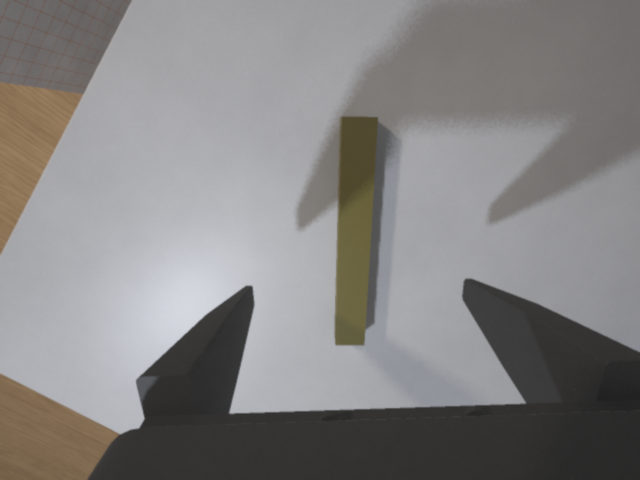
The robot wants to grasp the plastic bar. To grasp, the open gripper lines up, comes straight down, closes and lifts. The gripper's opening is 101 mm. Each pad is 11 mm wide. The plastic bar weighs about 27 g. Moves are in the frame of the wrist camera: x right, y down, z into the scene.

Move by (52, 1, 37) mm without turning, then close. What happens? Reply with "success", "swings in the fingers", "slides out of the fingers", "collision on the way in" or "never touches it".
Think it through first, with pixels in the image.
Open fingertips: (354, 286) and (524, 281)
Their height above the table: 7 mm
Way in: a finger hits the plastic bar at (354, 284).
Answer: collision on the way in

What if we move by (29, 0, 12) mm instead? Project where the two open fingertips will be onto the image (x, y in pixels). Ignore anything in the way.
(313, 291) and (508, 285)

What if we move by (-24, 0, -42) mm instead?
(164, 313) and (444, 305)
